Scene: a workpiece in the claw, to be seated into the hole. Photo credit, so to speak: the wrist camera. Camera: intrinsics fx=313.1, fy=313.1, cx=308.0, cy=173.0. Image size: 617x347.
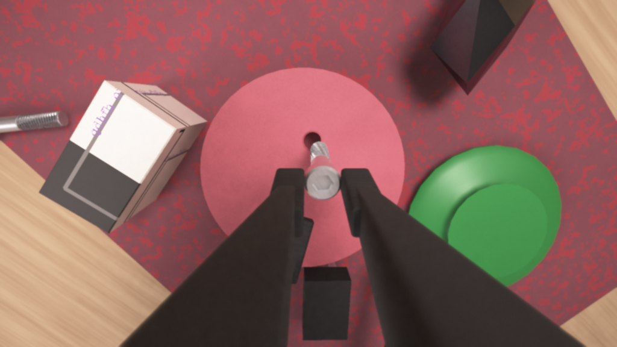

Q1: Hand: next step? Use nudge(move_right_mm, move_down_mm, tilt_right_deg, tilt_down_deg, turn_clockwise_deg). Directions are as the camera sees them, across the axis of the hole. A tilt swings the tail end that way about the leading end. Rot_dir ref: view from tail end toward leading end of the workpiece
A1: nudge(-2.5, -3.0, 3, -7, 0)
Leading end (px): [319, 149]
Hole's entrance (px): [312, 141]
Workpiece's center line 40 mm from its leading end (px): [322, 182]
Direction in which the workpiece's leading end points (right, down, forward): [0.00, -0.35, 0.94]
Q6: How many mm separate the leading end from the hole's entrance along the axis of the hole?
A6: Unclear from nearly end-on: roughly 0 to 16 mm. A look from the side would help.
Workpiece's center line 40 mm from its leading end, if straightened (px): [329, 168]
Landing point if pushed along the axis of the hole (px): [317, 147]
